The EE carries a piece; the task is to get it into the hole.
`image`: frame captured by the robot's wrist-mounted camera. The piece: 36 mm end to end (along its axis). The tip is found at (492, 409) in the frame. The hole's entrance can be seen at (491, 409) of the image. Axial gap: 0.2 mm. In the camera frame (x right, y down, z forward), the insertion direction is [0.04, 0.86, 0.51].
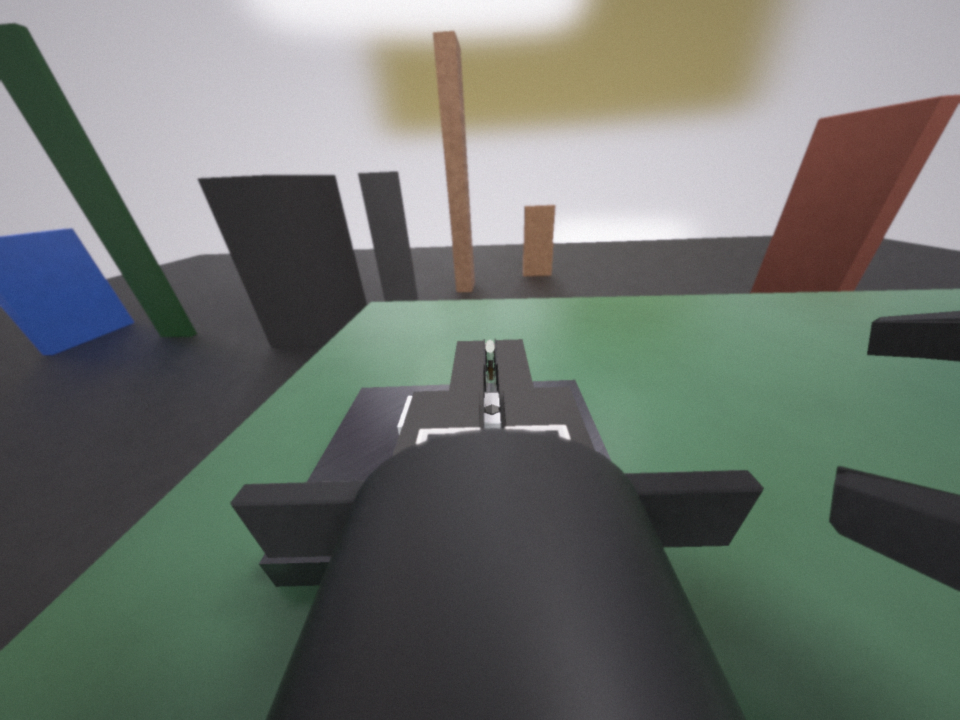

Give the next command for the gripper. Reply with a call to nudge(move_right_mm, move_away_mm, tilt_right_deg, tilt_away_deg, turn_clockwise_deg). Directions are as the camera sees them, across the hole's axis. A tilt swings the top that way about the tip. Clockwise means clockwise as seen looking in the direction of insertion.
nudge(0.0, 0.0, 0, 0, 0)
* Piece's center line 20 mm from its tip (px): (490, 376)
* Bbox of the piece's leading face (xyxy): [485, 404, 498, 414]
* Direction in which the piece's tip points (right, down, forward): [0.03, 0.86, 0.51]
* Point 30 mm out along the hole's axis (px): (489, 358)
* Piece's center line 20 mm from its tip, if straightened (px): (490, 376)
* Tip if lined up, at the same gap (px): (491, 409)
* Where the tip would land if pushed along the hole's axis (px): (492, 409)
